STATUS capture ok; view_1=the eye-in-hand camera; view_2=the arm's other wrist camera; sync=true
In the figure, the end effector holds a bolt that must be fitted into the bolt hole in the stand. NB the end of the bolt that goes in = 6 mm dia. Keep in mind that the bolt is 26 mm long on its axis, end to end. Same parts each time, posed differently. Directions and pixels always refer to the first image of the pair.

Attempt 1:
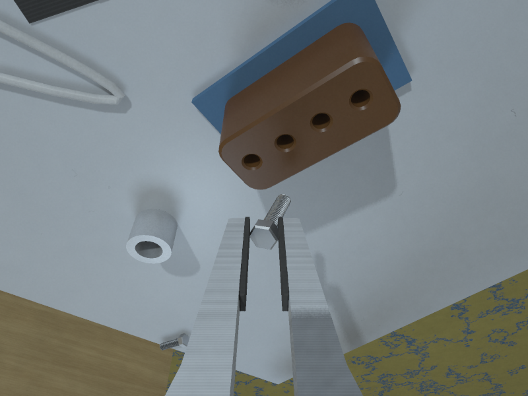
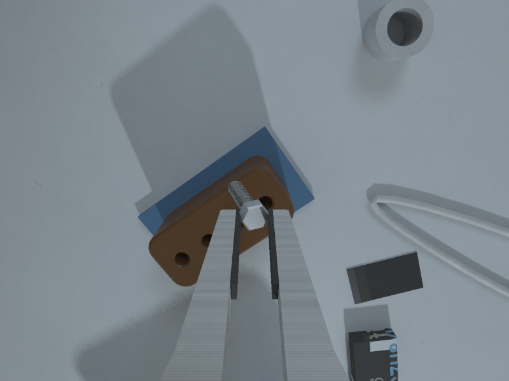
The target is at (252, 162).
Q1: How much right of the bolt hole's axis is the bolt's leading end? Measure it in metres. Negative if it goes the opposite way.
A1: 0.0124

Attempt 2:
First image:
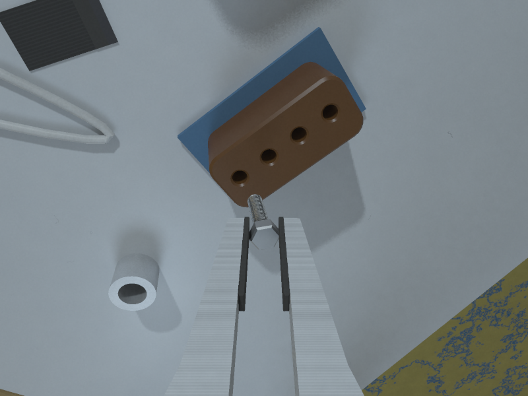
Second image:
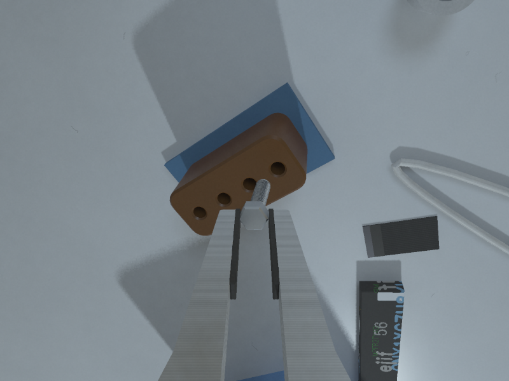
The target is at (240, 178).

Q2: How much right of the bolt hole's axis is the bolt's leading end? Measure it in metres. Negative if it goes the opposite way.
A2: 0.0039
